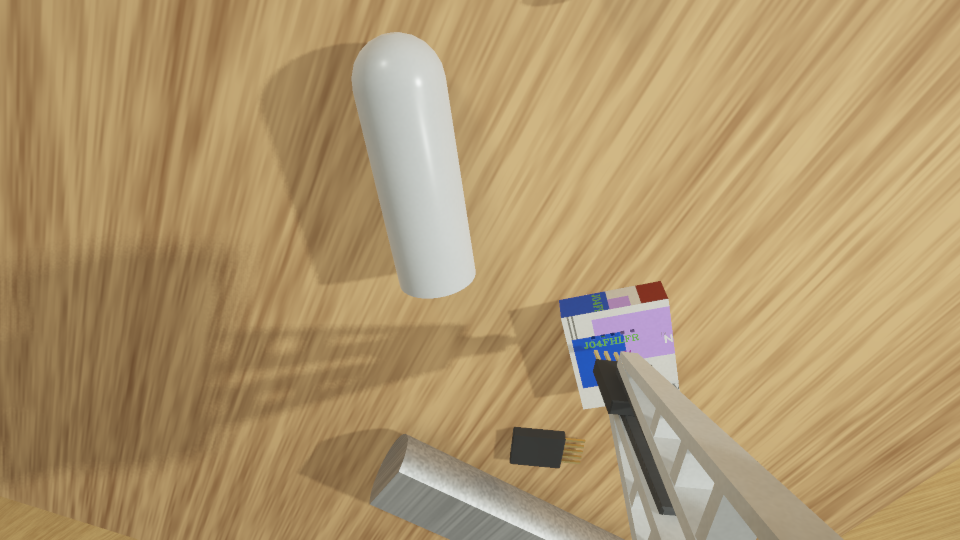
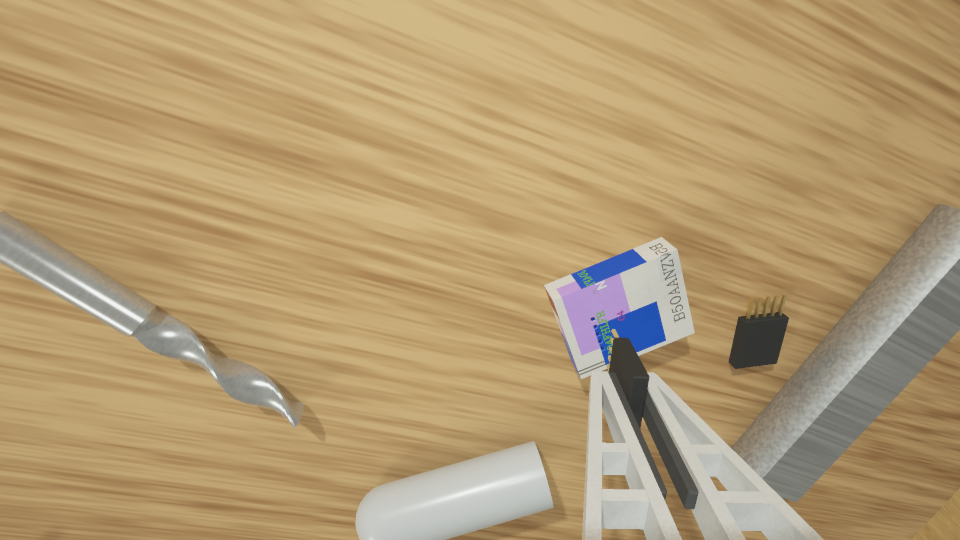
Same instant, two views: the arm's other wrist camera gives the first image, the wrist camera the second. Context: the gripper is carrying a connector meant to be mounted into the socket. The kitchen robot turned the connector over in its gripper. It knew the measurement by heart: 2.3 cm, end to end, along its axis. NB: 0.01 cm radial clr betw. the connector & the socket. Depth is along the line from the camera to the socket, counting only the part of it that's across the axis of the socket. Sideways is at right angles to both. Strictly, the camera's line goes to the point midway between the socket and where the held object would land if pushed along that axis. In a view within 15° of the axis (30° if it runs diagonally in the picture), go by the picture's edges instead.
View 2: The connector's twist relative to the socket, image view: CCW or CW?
CW

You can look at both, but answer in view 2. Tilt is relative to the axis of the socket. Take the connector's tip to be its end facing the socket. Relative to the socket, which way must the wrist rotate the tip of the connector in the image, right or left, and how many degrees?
Left, 5 degrees

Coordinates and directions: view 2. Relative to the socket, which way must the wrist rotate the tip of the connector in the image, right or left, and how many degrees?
Left, 5 degrees

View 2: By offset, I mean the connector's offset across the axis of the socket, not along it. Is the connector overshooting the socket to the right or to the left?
right

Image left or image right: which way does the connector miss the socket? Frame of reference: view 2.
Image right

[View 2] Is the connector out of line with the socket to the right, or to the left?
right

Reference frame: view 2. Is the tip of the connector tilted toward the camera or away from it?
away

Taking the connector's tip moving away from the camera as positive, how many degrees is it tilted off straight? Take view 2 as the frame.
8°
